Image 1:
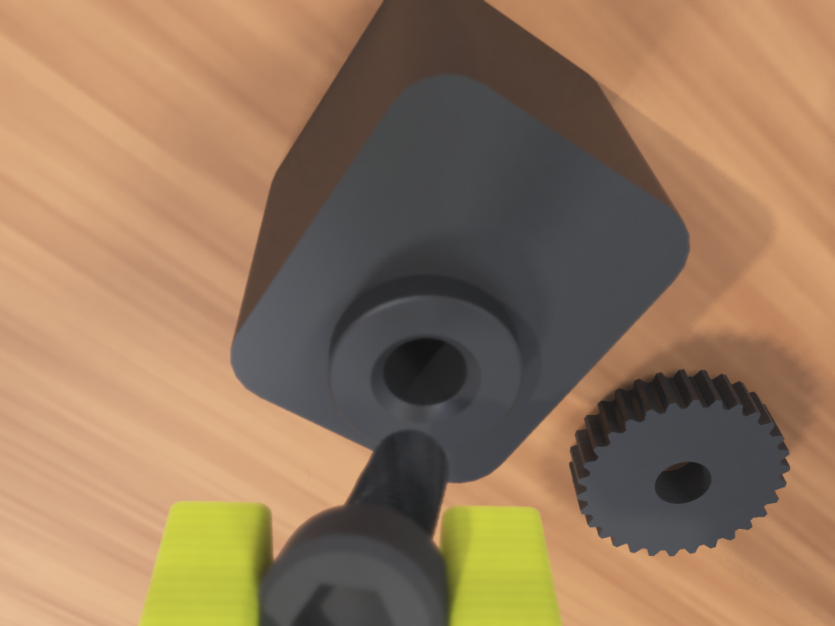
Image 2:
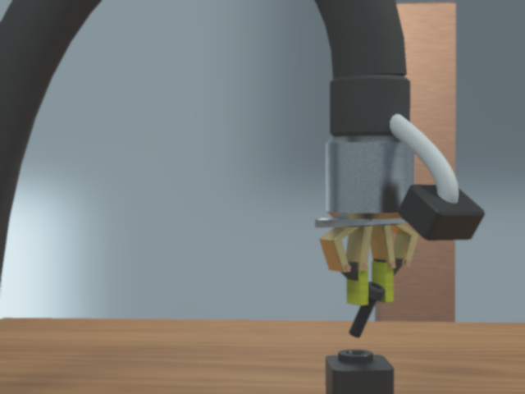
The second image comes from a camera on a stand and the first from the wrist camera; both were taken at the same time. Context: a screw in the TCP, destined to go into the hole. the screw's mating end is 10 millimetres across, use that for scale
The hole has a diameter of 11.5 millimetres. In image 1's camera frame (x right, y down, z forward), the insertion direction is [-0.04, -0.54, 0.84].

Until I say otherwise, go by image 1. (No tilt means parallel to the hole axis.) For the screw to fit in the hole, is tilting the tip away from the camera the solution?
No

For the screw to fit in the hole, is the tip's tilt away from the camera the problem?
Yes

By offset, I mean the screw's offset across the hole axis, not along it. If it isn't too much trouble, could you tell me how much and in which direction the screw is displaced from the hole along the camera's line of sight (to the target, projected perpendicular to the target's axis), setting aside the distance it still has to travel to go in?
3.8 mm away from the camera

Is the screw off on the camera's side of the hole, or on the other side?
the other side

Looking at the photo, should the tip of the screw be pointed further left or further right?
It should be pointed further left.

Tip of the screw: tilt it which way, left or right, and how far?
7.2° to the left

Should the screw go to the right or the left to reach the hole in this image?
The right

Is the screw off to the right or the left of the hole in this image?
The left

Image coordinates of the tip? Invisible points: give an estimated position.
(410, 466)

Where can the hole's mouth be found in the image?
(425, 380)

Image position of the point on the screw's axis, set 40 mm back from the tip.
(350, 620)

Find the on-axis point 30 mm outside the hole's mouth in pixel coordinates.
(437, 552)

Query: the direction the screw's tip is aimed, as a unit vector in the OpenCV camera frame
[0.11, -0.14, 0.98]

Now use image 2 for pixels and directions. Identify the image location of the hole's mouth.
(355, 352)

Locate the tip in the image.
(354, 334)

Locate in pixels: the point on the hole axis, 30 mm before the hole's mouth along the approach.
(355, 312)

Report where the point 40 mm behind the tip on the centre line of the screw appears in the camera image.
(375, 288)

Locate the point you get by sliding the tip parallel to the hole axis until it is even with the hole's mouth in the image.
(354, 351)

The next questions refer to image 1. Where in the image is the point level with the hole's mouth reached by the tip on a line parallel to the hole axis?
(407, 403)
